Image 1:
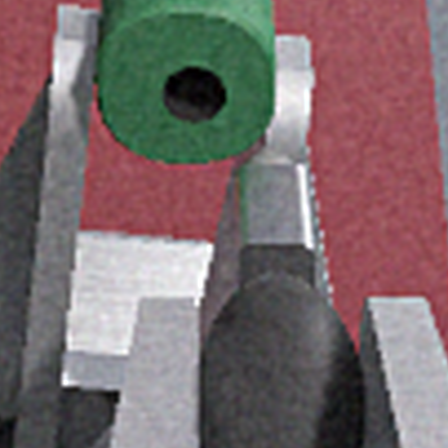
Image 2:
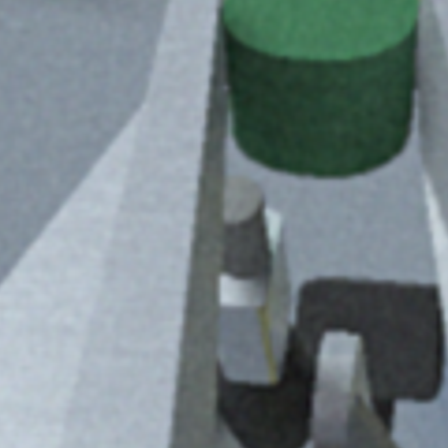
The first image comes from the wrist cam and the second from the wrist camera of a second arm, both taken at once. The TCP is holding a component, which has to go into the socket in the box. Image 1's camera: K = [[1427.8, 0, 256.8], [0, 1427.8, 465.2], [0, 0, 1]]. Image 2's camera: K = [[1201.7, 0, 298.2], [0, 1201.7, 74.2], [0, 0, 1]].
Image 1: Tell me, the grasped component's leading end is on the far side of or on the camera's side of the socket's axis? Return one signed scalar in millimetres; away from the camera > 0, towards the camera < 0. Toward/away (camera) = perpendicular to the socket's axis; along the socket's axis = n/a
+8
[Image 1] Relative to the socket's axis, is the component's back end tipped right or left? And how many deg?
Left, 1°
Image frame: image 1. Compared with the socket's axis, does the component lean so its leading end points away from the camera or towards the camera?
Away
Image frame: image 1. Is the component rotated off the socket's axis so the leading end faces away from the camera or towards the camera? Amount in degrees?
Away, 12°
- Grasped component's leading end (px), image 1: [268, 178]
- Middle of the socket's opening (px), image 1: [194, 95]
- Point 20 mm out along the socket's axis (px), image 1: [195, 205]
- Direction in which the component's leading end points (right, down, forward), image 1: [-0.02, -0.57, 0.82]
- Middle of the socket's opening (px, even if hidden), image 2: [314, 124]
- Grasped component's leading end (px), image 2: [232, 198]
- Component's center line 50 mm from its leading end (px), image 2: [272, 405]
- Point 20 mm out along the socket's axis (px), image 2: [316, 252]
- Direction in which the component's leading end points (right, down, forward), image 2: [-0.07, -0.66, -0.75]
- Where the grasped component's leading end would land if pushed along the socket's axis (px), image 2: [230, 161]
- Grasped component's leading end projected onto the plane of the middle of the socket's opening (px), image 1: [266, 150]
